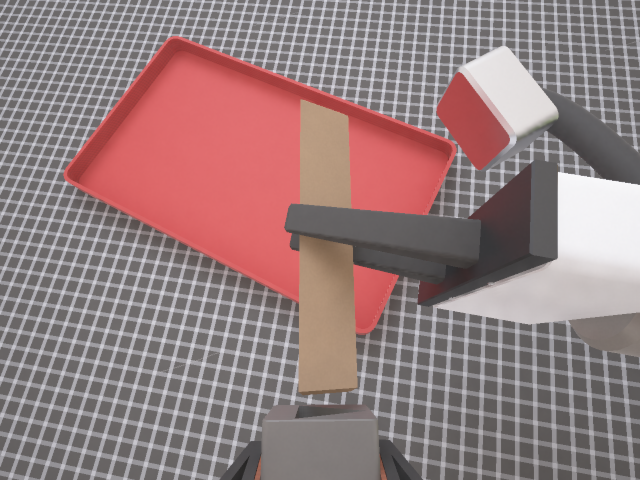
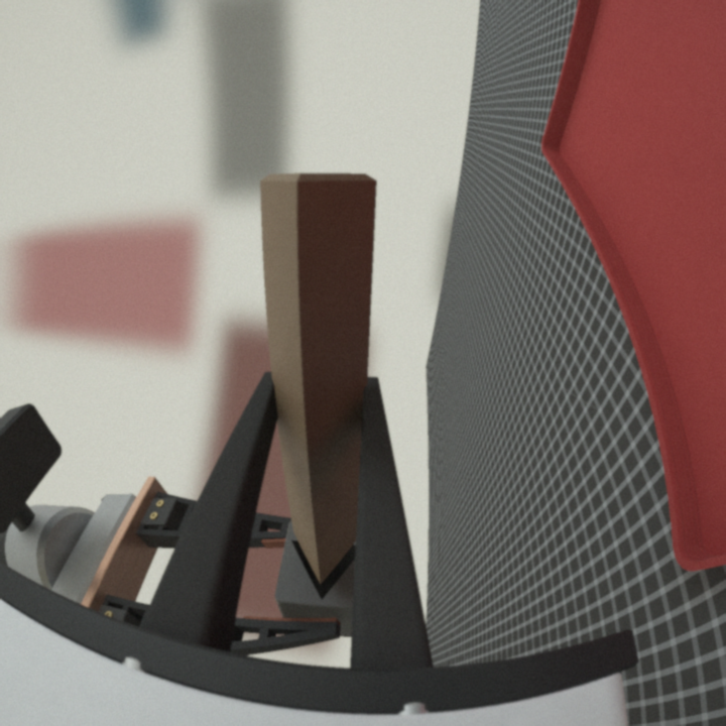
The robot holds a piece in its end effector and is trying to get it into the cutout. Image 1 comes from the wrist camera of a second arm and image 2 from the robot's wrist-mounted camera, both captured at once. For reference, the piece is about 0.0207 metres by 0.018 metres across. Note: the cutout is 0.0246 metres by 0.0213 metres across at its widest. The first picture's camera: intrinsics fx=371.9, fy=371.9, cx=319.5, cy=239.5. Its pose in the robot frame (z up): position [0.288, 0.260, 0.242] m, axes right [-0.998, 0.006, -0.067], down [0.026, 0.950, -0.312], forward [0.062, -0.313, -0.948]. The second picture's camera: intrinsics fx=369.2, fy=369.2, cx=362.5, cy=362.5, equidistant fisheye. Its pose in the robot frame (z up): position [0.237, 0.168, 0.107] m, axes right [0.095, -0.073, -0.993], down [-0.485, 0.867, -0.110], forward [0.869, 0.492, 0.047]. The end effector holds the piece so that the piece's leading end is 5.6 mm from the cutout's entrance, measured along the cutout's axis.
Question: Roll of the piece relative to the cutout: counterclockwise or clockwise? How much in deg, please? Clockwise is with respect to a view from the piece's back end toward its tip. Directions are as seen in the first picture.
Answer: 0°
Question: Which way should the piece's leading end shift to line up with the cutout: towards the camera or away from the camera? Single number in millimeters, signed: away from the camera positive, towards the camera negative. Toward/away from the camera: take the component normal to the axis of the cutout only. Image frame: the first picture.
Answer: +0.2
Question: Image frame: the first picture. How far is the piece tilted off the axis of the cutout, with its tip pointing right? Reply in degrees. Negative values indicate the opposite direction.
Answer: 0
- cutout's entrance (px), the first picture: (320, 411)
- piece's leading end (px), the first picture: (319, 391)
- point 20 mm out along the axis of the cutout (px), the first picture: (319, 344)
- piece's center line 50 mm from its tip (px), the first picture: (318, 238)
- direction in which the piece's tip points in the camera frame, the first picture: [0.01, 0.96, -0.28]
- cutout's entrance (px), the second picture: (325, 561)
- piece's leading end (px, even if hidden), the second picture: (324, 552)
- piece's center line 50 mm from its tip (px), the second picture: (316, 428)
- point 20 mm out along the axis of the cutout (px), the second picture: (323, 526)
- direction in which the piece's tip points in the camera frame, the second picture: [-0.04, 0.87, 0.49]
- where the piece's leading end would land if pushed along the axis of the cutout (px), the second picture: (325, 560)
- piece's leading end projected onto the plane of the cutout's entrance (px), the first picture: (319, 411)
